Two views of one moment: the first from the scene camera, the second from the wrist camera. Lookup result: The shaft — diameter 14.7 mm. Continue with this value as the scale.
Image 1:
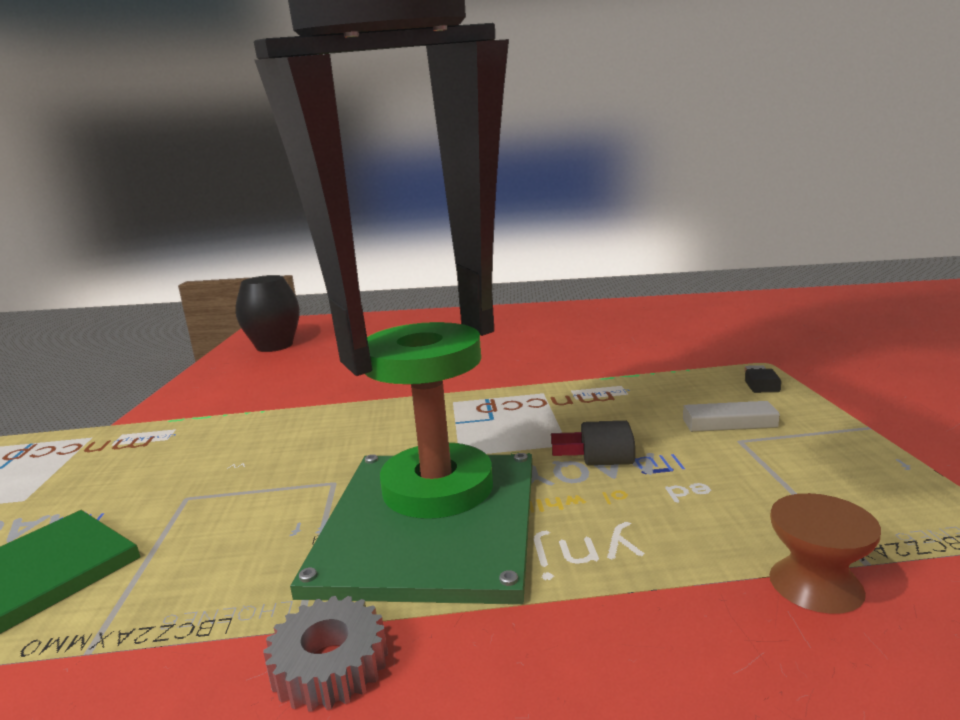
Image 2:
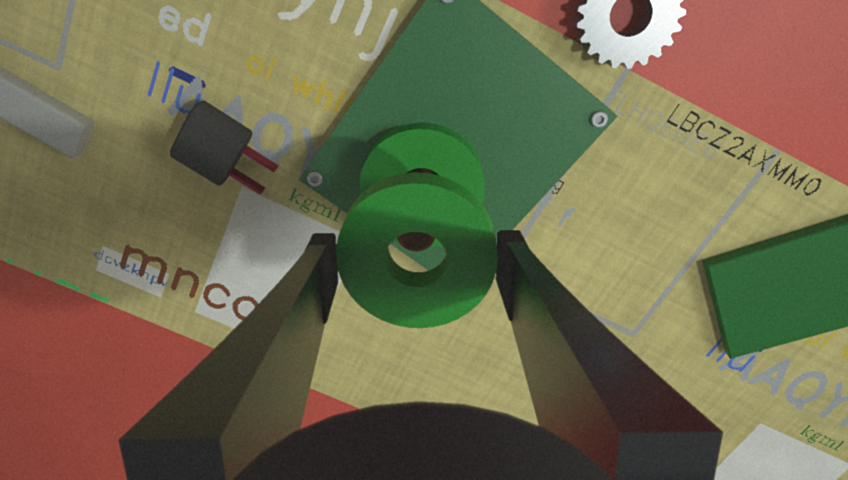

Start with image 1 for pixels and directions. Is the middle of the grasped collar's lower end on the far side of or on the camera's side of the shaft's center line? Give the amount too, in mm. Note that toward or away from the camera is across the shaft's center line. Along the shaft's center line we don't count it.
0.6 mm to the camera's side
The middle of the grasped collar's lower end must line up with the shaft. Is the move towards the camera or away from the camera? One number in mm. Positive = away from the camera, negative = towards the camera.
0.6
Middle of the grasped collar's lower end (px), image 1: [422, 362]
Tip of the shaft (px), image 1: [426, 379]
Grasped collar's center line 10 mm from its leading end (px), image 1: [419, 341]
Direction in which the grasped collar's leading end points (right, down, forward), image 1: [0.07, 0.94, 0.33]
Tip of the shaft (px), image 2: [415, 235]
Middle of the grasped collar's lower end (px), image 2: [417, 245]
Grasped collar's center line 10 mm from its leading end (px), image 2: [416, 259]
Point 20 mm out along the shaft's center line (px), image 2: [412, 261]
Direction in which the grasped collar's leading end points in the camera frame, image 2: [0.06, -0.43, 0.90]
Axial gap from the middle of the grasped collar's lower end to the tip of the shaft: 8.5 mm
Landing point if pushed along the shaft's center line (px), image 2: [419, 235]
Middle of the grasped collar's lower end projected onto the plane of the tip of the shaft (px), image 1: [424, 379]
